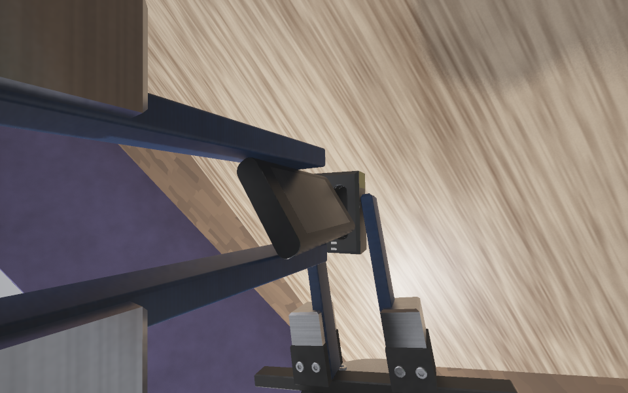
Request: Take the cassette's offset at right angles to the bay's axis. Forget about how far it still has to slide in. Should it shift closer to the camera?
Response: No
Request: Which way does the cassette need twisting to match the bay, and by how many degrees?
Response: Clockwise, 31°
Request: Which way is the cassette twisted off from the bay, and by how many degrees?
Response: Counterclockwise, 31°
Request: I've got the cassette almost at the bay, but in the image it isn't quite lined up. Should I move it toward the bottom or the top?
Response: bottom
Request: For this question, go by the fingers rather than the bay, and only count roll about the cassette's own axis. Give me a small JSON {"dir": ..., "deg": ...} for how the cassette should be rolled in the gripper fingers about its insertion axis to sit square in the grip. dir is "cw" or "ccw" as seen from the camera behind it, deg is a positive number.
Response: {"dir": "cw", "deg": 31}
